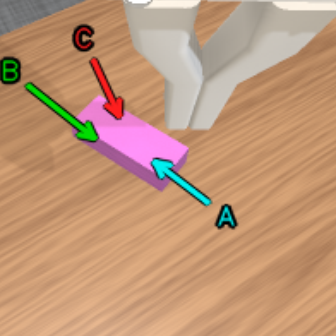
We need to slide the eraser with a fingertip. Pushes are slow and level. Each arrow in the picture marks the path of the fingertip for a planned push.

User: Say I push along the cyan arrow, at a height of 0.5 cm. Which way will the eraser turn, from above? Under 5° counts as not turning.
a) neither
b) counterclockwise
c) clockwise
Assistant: a
